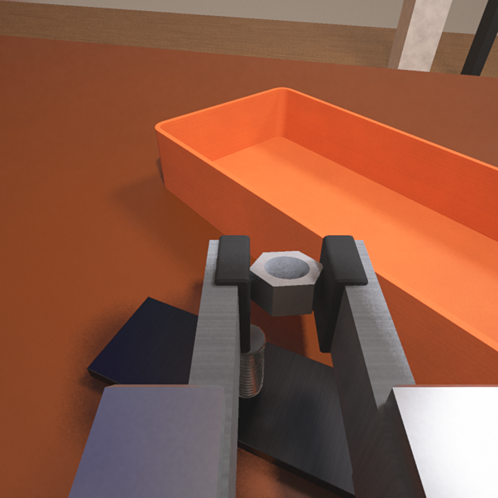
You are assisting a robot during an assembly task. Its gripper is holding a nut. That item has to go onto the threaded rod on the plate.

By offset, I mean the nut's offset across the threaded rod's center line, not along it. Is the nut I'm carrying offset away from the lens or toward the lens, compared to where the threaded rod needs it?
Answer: It's offset away from the lens.
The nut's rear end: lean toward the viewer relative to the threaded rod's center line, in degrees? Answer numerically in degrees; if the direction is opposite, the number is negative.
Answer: -15
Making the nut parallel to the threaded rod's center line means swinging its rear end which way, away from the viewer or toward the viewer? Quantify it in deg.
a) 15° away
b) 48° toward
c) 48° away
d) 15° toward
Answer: d
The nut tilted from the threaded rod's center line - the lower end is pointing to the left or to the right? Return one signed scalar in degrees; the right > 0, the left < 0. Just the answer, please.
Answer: 2
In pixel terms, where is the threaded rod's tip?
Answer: [247, 338]
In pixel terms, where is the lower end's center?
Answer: [285, 296]
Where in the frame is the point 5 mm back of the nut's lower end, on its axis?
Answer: [286, 279]
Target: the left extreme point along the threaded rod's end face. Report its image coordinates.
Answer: [229, 336]
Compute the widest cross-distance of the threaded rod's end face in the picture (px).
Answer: 36 px
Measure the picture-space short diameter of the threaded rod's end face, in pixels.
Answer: 31 px
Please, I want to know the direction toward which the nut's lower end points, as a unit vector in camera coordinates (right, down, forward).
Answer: [-0.01, 0.89, 0.45]
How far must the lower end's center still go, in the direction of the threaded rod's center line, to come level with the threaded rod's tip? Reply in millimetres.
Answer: 12.7 mm
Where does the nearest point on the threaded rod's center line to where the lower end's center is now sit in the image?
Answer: [248, 307]
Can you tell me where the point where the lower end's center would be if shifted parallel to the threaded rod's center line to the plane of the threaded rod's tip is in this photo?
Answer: [281, 326]
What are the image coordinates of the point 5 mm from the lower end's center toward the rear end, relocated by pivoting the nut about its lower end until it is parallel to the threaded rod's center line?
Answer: [286, 282]
